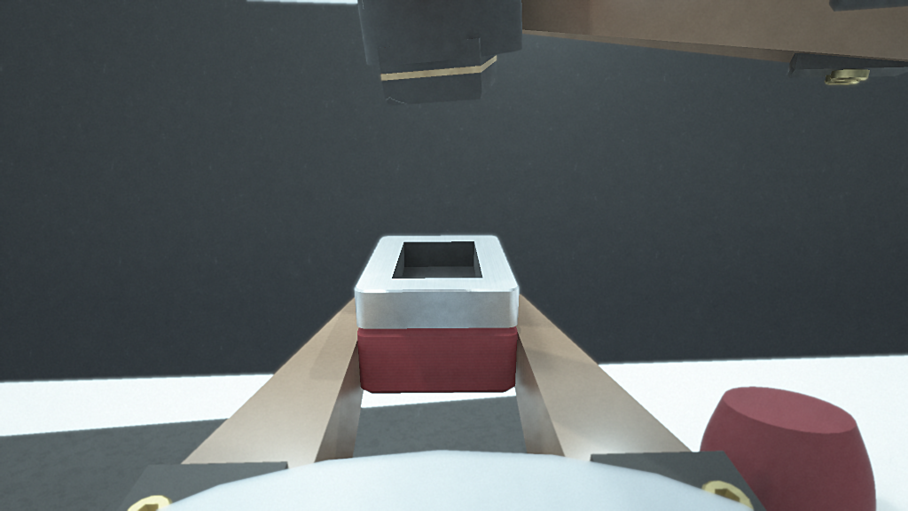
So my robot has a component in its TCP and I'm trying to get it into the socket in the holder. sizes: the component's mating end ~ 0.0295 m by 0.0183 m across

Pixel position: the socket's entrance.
x=438, y=257

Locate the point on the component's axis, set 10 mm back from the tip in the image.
x=443, y=40

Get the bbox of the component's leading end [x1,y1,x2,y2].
[389, 81, 495, 105]

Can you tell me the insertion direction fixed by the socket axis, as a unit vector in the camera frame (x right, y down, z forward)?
[0.00, 0.96, 0.28]

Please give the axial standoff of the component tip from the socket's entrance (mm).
37.2 mm

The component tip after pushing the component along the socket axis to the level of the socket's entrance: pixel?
x=448, y=260

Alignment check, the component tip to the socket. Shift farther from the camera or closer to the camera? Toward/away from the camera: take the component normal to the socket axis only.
farther

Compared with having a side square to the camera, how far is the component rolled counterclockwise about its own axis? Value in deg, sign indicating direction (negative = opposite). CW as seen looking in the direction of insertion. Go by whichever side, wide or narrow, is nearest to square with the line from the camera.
-11

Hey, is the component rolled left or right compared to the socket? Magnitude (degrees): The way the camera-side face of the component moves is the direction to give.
left, 11°

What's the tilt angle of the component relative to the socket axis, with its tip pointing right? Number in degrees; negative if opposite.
5

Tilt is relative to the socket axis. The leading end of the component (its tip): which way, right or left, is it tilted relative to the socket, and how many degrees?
Right, 5°

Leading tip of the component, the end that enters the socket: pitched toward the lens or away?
Away

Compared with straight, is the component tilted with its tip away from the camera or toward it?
It's tilted with its tip away from the camera.

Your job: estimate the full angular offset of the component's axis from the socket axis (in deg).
10°

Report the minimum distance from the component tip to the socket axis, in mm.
3.6 mm
